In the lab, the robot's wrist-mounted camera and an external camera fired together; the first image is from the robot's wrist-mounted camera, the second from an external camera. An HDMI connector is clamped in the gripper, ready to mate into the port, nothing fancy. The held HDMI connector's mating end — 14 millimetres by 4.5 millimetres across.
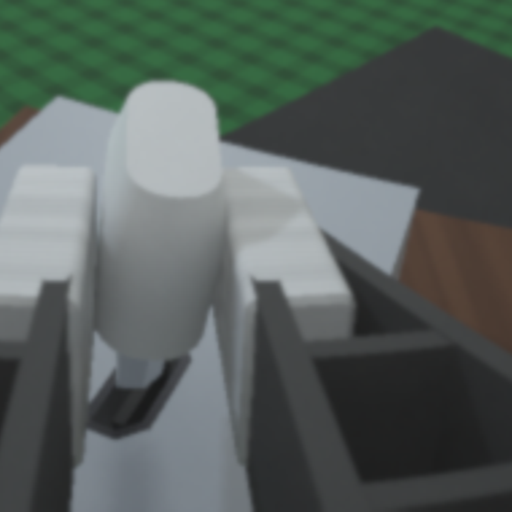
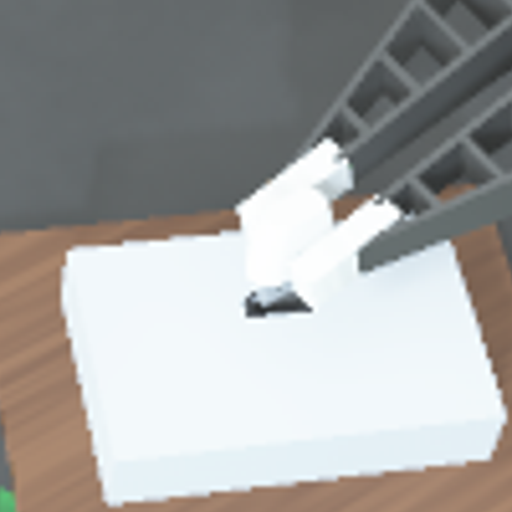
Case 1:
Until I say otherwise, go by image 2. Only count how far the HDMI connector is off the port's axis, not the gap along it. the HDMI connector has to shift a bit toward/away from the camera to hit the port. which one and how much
away, 1 mm

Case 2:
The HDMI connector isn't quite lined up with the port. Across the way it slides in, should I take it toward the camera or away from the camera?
away

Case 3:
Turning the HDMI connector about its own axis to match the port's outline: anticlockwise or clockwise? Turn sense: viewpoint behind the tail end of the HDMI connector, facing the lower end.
clockwise

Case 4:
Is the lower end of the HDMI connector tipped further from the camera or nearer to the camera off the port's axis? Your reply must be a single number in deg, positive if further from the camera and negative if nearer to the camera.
-6
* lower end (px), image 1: [138, 336]
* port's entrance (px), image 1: [141, 383]
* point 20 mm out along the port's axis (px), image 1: [142, 252]
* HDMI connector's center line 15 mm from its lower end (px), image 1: [155, 238]
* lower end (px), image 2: [280, 287]
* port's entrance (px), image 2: [278, 301]
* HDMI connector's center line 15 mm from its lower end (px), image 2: [288, 245]
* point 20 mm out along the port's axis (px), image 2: [290, 253]
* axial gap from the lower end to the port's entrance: 7 mm
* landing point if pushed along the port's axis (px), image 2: [276, 304]
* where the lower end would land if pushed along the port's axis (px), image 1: [138, 377]
